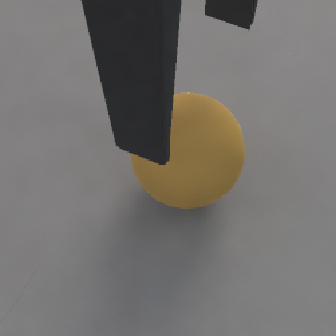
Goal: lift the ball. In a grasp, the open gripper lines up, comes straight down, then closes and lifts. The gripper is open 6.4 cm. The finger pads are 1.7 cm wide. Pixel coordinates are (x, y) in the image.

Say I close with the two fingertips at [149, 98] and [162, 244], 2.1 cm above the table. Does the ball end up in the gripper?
Yes.
